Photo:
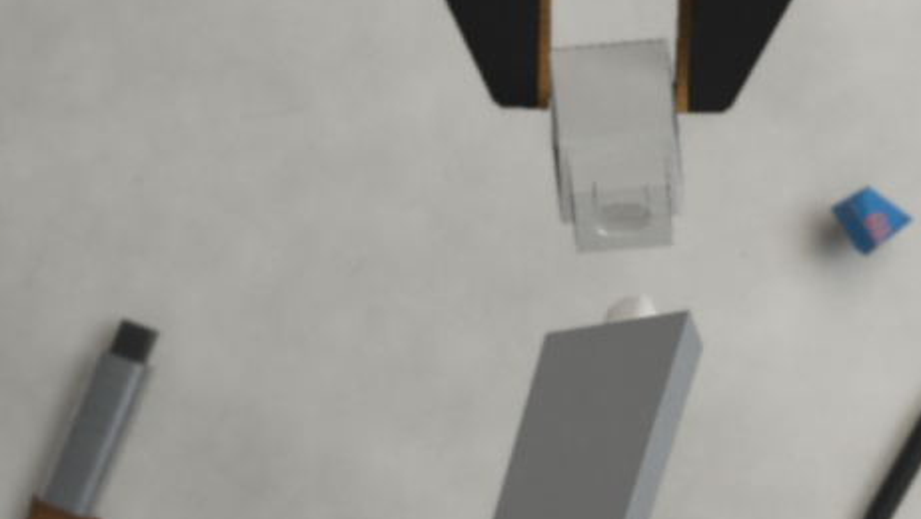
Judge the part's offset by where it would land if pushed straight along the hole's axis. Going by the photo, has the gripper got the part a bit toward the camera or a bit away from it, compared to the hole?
A bit away from the camera, 1.5 mm.
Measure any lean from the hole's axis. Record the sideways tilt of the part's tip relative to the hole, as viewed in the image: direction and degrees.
Right, 13°
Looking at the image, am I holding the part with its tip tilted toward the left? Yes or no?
No
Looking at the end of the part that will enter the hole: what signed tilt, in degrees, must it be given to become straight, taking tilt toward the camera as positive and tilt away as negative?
4°
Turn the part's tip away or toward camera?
toward
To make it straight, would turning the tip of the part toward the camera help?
Yes
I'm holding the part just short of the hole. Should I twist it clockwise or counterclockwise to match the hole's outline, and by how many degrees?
Clockwise, 15 degrees.
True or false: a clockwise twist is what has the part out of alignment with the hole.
False
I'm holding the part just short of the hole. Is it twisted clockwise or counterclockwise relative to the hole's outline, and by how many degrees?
Counterclockwise, 15 degrees.
